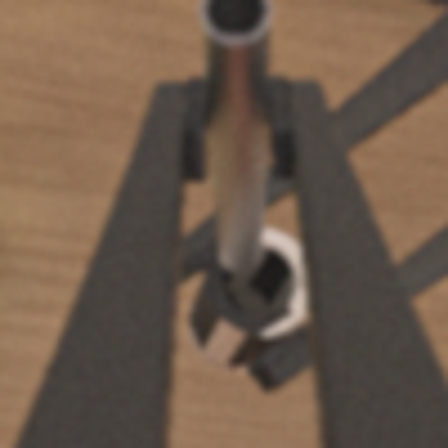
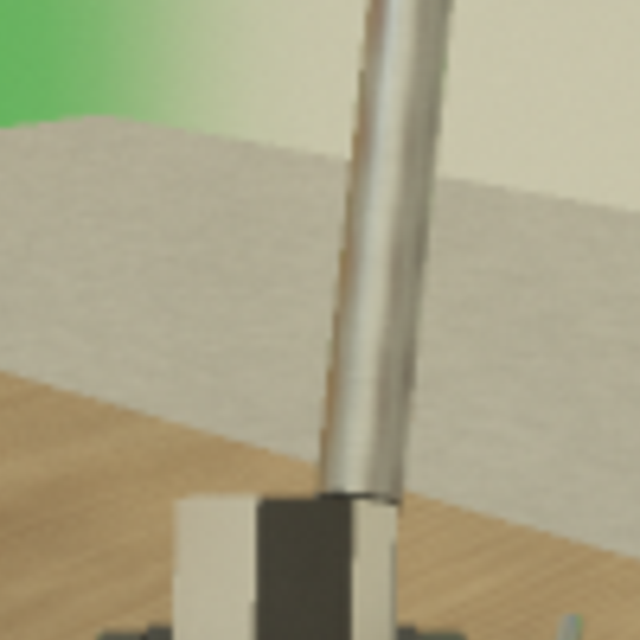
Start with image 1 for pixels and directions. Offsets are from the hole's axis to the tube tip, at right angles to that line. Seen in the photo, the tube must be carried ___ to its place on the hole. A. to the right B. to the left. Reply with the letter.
A

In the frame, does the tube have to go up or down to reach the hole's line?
It has to go down in the frame.

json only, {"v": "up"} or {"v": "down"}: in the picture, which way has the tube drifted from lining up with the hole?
{"v": "up"}

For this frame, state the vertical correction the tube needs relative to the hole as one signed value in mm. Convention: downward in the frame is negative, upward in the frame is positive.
-4 mm

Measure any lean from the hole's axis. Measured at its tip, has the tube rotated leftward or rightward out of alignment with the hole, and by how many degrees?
Rightward, 6°
